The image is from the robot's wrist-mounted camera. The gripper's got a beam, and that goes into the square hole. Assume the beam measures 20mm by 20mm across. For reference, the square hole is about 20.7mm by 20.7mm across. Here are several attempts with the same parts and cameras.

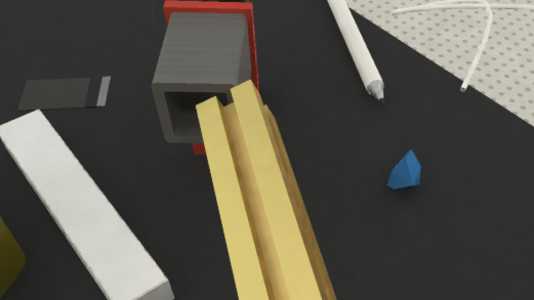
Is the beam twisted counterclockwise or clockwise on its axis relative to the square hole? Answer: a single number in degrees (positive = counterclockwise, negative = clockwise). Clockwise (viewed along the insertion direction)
21
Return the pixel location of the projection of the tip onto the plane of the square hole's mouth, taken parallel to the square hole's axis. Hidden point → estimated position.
(237, 104)

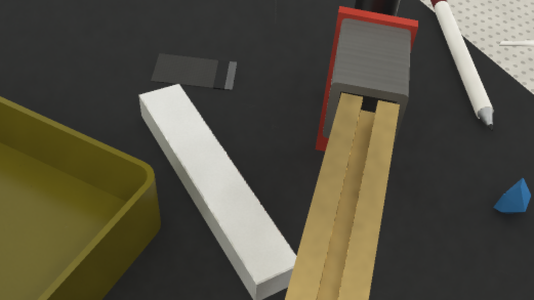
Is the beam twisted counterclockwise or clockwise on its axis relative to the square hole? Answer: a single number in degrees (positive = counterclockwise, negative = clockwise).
2
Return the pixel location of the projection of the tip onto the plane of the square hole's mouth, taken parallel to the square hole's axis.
(368, 98)

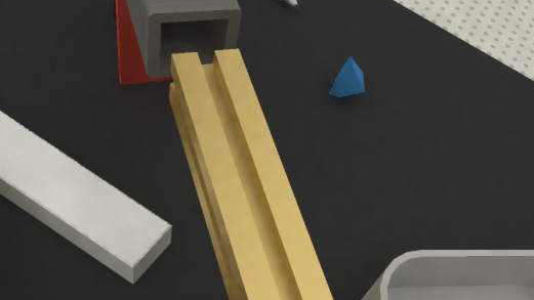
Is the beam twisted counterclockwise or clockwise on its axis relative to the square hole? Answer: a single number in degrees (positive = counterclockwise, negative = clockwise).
0
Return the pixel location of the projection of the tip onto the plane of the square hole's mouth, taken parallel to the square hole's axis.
(193, 45)

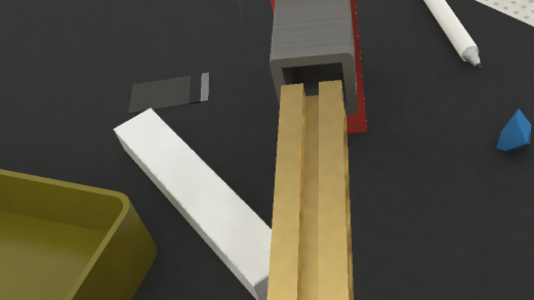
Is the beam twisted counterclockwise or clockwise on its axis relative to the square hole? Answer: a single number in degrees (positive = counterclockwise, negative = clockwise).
0
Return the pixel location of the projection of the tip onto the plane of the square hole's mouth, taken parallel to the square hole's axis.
(315, 88)

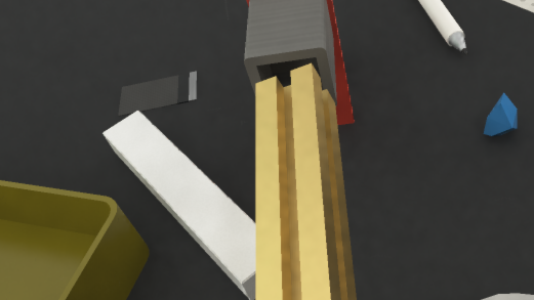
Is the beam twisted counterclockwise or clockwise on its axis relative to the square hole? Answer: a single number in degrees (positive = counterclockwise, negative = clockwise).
13
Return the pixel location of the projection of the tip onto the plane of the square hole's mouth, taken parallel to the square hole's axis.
(296, 73)

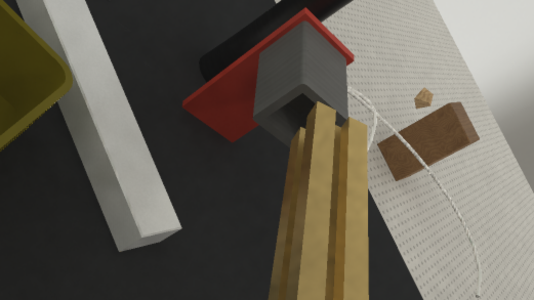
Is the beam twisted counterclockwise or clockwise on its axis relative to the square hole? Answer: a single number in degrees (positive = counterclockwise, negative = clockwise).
21
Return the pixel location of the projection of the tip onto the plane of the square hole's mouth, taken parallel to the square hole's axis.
(328, 93)
